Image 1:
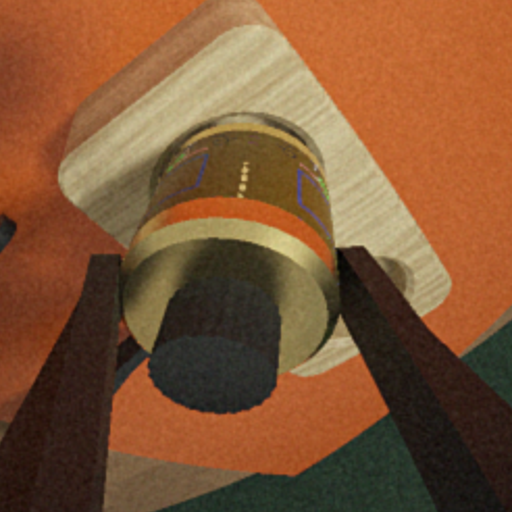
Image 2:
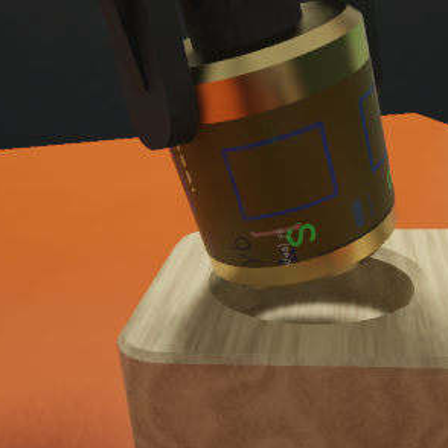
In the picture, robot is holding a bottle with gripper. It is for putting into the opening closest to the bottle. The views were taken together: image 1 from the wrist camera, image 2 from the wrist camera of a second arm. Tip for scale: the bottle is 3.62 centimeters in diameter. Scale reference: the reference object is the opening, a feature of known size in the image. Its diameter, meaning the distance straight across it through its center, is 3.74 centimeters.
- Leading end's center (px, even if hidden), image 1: (244, 195)
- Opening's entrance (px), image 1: (239, 191)
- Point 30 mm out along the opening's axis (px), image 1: (261, 287)
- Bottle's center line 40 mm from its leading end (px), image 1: (221, 328)
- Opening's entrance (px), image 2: (316, 276)
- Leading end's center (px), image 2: (305, 243)
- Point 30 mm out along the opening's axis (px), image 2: (315, 111)
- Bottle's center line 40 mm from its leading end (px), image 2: (243, 19)
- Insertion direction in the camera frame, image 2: [0.02, 0.87, 0.49]
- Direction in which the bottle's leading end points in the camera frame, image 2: [0.25, 0.78, 0.57]
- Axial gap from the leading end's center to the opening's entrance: 6 mm
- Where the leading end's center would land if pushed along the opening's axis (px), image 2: (305, 271)
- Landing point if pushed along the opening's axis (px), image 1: (241, 180)
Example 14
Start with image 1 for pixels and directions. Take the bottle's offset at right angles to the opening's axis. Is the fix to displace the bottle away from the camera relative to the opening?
Yes
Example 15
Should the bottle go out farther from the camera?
Yes
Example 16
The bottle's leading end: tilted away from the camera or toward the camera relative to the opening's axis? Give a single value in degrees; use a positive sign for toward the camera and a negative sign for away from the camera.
-9
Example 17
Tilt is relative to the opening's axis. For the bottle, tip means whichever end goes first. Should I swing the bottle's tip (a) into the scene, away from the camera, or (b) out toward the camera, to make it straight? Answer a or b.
b
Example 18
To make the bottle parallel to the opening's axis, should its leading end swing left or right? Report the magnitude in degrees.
Left, 12°
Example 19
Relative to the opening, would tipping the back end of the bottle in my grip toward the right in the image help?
Yes
